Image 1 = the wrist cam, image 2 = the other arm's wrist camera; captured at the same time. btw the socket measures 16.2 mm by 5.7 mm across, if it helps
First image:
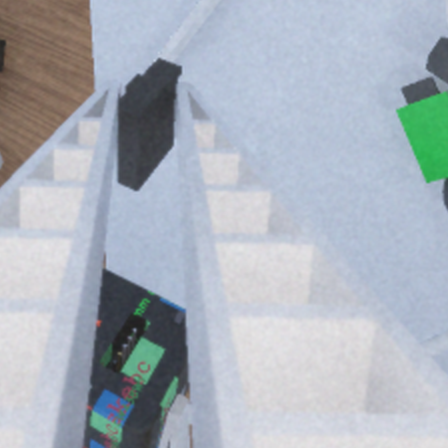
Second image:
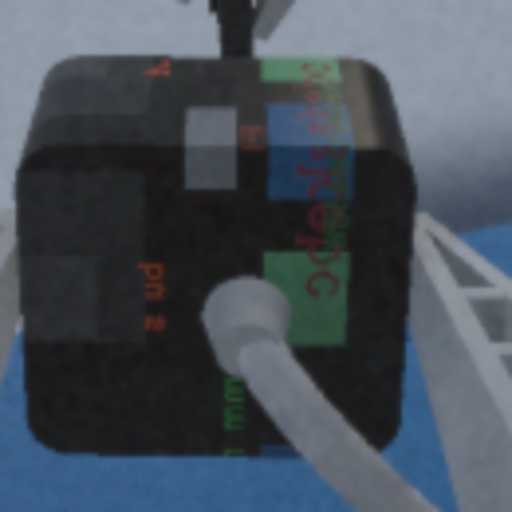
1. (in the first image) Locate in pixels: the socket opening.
(125, 342)
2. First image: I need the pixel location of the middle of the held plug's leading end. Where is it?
(146, 163)
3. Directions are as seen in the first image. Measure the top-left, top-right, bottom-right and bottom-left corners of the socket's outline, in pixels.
(131, 312), (150, 322), (119, 374), (98, 363)
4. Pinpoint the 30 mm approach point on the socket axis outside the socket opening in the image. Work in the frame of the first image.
(133, 262)
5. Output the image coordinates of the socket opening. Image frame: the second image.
(243, 205)
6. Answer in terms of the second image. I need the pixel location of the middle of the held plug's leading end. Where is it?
(236, 26)
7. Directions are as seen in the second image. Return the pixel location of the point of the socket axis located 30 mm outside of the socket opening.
(240, 94)
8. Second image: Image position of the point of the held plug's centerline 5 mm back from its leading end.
(235, 12)
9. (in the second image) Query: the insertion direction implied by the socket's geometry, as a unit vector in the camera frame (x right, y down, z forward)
[-0.02, 0.37, -0.93]
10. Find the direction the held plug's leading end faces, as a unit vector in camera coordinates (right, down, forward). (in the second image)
[0.01, 0.44, -0.90]
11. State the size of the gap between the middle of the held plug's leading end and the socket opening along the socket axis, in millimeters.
59.1
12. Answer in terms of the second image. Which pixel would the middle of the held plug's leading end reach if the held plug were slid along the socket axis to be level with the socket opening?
(241, 220)
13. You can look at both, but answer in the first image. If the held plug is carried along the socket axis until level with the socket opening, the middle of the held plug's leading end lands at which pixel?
(128, 335)
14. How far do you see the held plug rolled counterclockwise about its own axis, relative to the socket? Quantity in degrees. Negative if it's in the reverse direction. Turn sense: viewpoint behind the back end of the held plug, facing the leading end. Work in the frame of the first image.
-2
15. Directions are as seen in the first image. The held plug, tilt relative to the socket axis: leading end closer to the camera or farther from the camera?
farther
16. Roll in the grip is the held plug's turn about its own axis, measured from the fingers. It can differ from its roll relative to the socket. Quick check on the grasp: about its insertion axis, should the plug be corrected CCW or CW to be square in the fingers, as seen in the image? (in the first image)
CCW
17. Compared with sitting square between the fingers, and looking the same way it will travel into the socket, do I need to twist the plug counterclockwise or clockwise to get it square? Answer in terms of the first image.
counterclockwise
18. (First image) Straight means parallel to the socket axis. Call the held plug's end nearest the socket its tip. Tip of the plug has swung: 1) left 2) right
2
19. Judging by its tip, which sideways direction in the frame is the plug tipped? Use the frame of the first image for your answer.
Right
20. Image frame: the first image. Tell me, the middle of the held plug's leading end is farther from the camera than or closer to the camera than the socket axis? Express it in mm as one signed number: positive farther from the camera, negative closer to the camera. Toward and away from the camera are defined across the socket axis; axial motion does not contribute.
1.8
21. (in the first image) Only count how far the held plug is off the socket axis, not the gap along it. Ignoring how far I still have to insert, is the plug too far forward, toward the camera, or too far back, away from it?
It's too far back.
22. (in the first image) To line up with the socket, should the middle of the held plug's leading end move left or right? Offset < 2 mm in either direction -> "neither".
neither
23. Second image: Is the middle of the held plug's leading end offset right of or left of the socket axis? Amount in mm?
0.3 mm left
